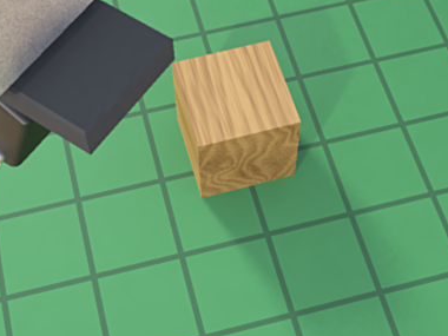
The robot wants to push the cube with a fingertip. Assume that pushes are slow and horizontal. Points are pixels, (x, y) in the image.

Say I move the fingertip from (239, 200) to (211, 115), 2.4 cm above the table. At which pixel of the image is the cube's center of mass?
(234, 120)

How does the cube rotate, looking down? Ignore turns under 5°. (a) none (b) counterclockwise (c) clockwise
c
